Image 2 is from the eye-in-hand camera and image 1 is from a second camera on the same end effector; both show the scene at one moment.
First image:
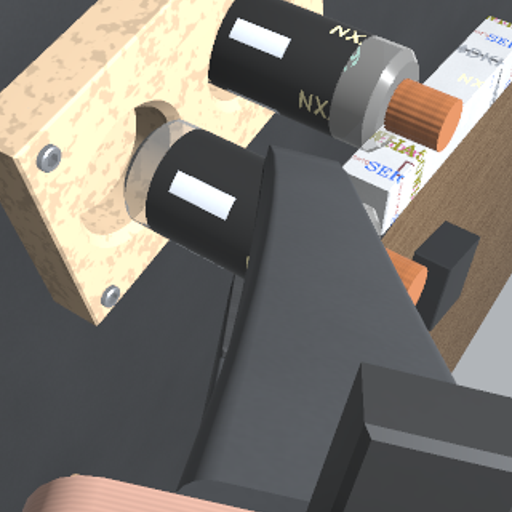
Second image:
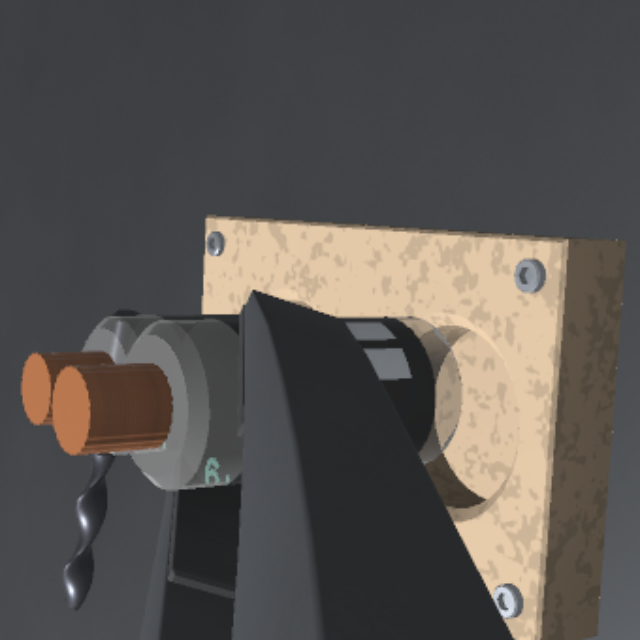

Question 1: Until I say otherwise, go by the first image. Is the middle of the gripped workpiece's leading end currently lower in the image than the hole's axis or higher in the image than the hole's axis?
higher
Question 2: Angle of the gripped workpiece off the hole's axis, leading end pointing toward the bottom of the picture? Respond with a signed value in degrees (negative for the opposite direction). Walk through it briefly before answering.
Leading end at [154, 168]
50 mm back along its center line: [364, 272]
If it were straight, that would be at [364, 272]
The difference has a component of 0.0 px toward the bottom of the picture
At about 5.37 px/mm, that's 0.0 / 5.37 = 0.0 mm
Its tail end leans asin(0.0 / 50) = 0° that way
=> 0
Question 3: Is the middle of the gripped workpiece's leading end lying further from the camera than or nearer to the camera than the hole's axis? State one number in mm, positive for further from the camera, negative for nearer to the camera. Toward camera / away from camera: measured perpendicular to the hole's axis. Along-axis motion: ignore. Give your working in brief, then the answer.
The first image: leading end at [154, 168], hole at [134, 175]
The second image: leading end at [419, 389], hole at [442, 416]
Let g be the gap along the axis, d the offset away from the first image's camera, and s the offset downward in the first image
s ≈ -3.1 mm
In the first image it looks 2.9 mm out along the axis: 0.86 g + 0.51 d = 2.9
In the second image it looks -4.5 mm across the axis (down is positive): -0.97 d - 0.25 s = -4.5
Solving: g = 0.1 mm, d = 5.4 mm
=> 5.4
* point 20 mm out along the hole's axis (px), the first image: [214, 215]
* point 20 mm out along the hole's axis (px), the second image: [339, 424]
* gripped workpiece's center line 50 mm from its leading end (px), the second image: [139, 406]
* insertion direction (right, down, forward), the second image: [0.83, 0.00, 0.56]
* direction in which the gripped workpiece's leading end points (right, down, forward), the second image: [0.83, 0.00, 0.56]
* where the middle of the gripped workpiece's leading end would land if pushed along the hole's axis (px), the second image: [420, 389]
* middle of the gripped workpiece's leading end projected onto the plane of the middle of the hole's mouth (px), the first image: [153, 167]
